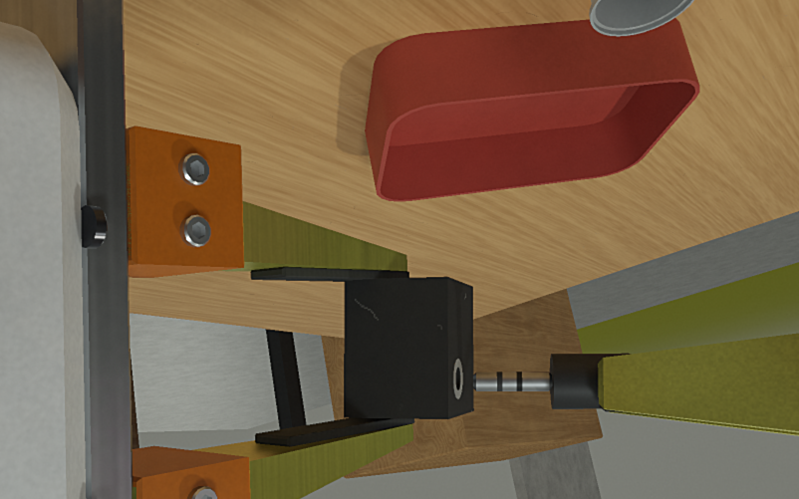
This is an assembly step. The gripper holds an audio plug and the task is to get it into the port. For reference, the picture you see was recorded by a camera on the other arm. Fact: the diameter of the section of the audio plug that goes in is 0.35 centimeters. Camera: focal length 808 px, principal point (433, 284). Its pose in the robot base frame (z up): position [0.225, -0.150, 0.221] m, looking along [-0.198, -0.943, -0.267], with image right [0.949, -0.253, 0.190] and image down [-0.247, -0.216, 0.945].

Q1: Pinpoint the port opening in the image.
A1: (458, 378)
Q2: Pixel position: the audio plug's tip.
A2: (473, 381)
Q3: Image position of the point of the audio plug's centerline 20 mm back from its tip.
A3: (585, 381)
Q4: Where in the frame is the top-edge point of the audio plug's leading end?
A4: (473, 374)
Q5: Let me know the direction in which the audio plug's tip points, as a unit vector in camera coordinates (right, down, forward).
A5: [-1.00, 0.01, 0.07]
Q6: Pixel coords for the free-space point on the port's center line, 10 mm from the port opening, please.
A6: (513, 379)
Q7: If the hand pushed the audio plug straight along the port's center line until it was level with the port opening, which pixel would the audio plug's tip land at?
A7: (461, 381)
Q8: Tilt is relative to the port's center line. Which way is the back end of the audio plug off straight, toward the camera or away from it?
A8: Away from the camera, by 11°.
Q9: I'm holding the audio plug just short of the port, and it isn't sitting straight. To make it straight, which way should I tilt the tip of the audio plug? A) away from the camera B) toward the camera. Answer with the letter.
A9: A
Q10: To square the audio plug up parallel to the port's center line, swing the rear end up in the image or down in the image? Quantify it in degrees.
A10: 0°
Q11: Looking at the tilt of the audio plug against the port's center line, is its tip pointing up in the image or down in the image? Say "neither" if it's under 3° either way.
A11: neither
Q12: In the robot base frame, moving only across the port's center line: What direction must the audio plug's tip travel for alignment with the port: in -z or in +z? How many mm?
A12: -z, 0.2 mm
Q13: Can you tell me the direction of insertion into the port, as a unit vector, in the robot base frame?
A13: [-0.97, 0.00, -0.23]
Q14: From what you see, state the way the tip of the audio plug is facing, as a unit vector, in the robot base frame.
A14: [-0.96, 0.19, -0.20]
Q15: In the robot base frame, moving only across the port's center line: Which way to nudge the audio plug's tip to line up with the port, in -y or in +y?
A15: +y
